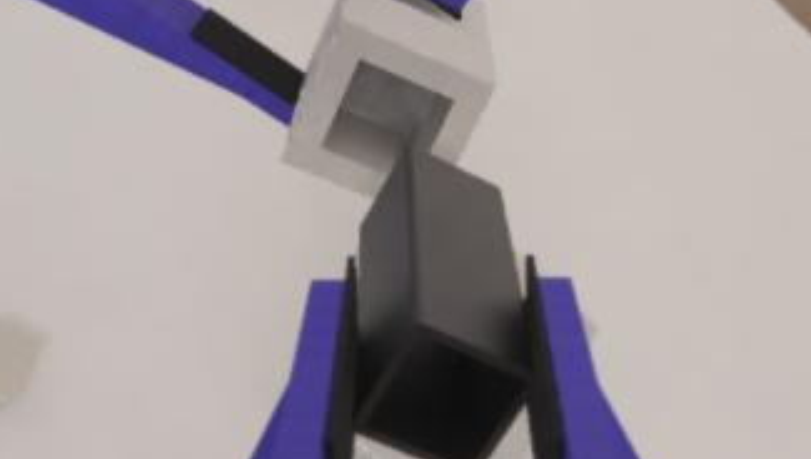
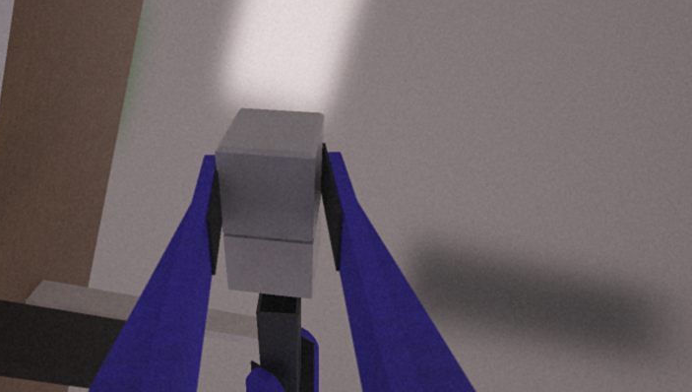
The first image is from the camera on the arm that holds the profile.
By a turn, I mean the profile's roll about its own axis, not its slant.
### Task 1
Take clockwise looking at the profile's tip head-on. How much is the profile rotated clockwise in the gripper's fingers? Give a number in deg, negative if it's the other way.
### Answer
-28.9

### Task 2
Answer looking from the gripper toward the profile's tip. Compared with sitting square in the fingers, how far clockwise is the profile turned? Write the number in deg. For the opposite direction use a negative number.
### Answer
28.9
